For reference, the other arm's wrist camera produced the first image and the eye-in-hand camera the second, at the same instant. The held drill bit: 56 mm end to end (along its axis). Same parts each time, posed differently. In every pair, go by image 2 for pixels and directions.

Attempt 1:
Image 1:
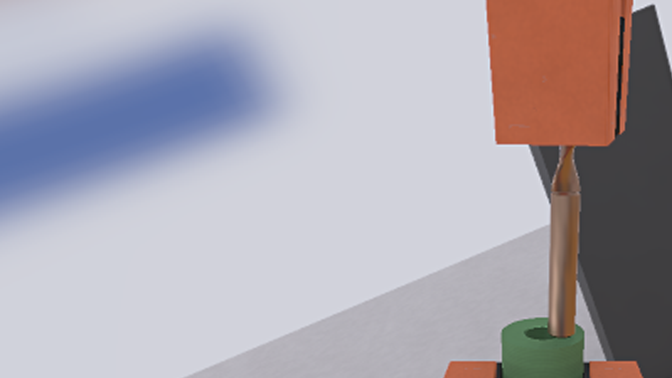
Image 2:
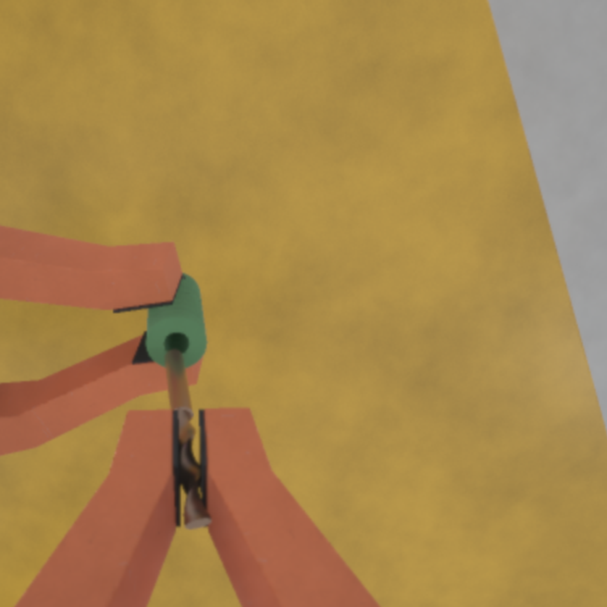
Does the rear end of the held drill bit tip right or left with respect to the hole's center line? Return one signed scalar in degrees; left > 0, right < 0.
-3

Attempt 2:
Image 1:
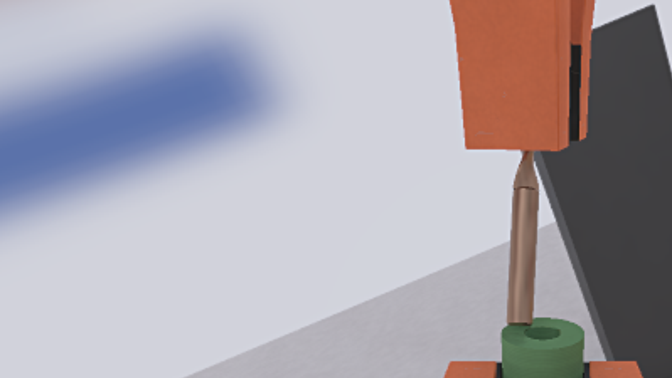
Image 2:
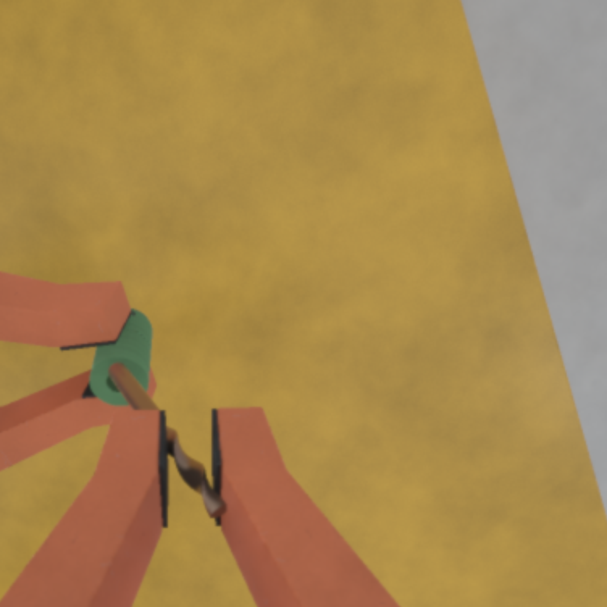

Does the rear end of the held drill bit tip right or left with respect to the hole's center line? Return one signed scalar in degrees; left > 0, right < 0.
-23

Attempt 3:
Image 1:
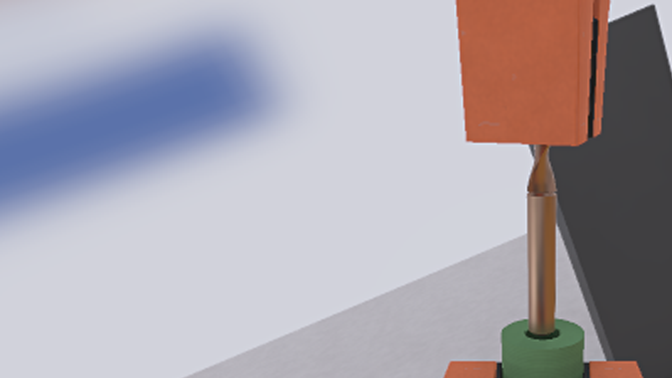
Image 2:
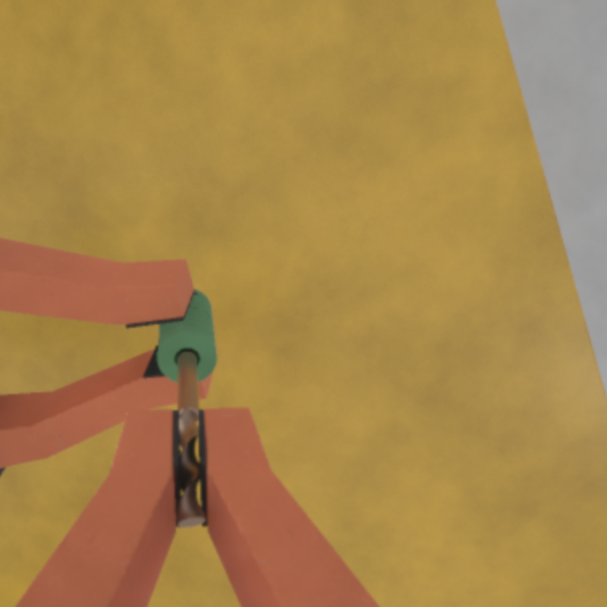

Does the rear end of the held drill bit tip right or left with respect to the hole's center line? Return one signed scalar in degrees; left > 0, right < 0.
0
